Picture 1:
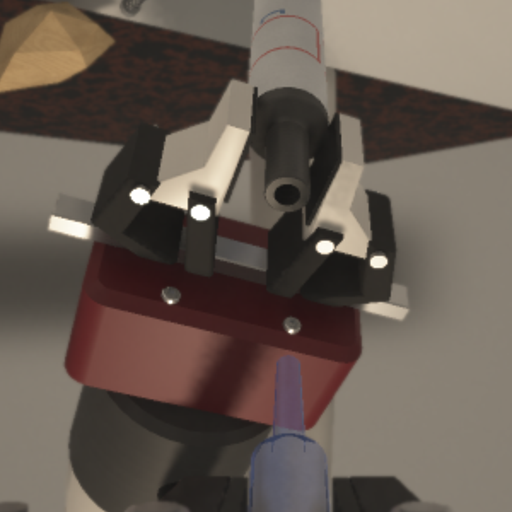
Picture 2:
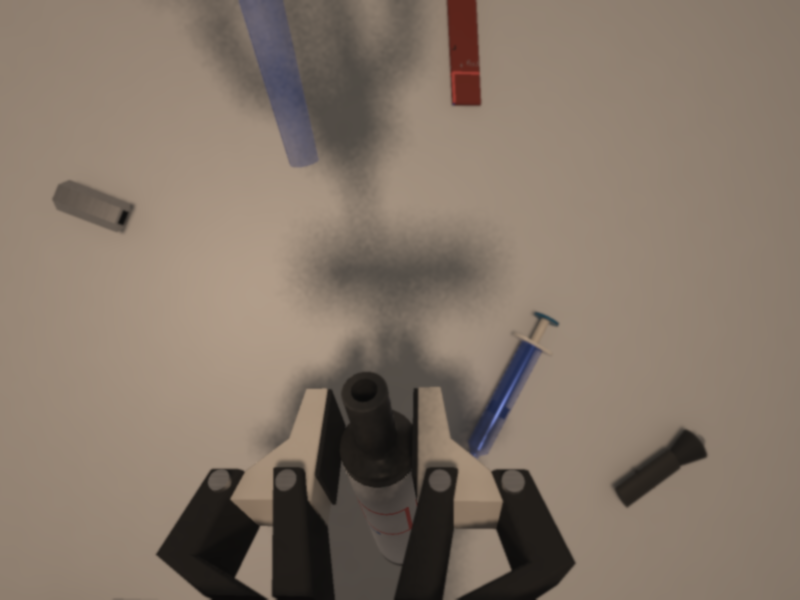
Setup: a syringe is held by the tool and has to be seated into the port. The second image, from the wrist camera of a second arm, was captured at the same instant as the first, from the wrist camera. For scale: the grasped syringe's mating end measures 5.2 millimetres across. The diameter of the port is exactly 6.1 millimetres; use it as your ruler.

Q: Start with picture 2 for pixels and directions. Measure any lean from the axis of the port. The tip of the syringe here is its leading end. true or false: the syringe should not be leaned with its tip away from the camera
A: false
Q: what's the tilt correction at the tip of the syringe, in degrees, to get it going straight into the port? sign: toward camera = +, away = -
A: -13°
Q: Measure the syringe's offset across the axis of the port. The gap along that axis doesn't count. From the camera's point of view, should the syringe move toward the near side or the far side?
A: Toward the near side.
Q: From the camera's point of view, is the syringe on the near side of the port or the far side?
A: The far side.
